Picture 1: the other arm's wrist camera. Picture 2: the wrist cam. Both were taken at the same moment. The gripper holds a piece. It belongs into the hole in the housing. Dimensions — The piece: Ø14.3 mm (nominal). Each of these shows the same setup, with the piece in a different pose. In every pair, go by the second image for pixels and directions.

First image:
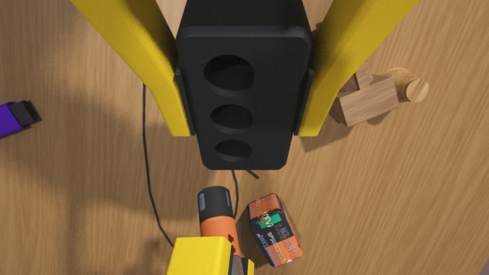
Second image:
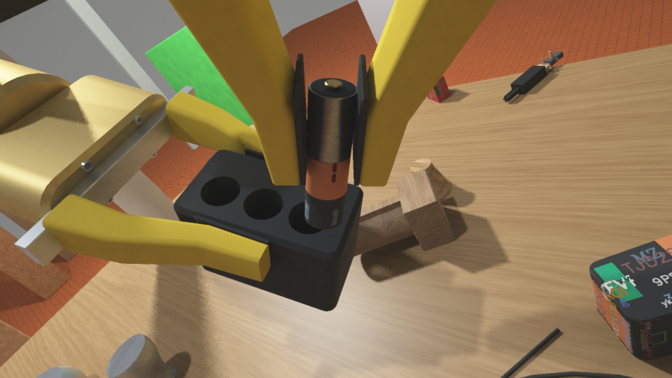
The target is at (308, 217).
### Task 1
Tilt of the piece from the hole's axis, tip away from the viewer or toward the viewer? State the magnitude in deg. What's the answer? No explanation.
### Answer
Toward, 11 degrees

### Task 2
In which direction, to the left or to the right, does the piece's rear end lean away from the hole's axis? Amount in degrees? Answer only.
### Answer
Right, 3 degrees
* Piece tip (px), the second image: (324, 216)

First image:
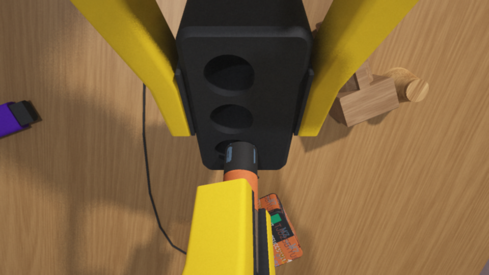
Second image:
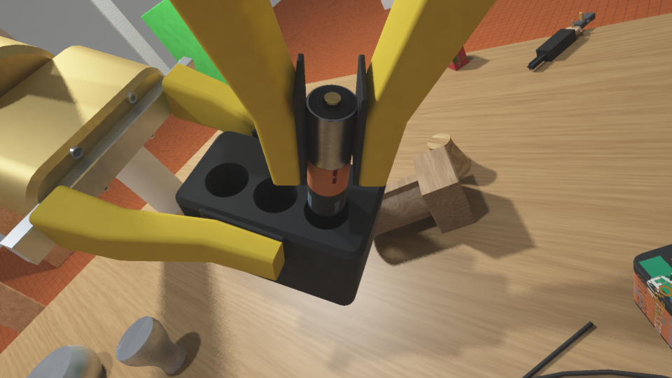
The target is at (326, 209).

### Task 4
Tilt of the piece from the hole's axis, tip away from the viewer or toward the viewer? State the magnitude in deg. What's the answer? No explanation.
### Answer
Away, 2 degrees

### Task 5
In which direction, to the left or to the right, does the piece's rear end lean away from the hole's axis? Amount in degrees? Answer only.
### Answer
Right, 1 degree
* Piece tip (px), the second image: (326, 200)
